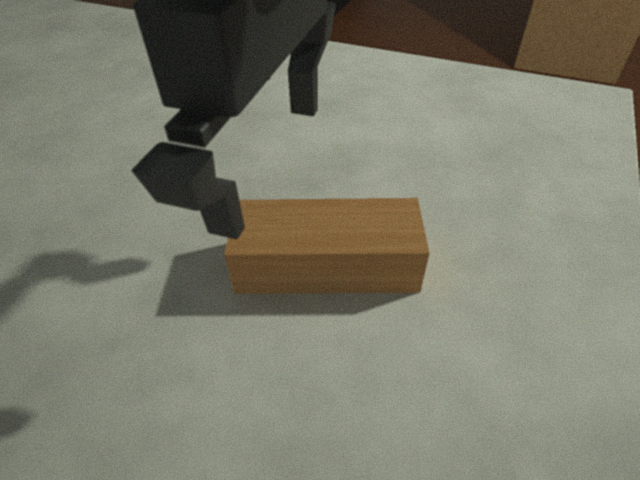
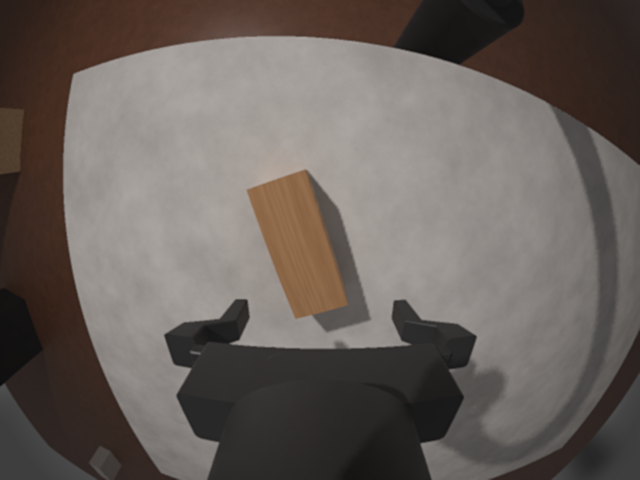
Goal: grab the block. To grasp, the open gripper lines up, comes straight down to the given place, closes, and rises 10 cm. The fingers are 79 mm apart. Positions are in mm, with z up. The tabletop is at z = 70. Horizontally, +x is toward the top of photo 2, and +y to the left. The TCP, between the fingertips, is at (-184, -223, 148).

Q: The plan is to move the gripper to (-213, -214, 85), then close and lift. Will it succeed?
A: No.

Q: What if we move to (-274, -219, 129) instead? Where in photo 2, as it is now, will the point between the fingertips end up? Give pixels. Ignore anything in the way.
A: (315, 396)

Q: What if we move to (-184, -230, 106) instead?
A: (331, 280)

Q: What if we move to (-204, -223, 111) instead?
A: (320, 310)

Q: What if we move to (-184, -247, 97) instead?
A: (353, 275)
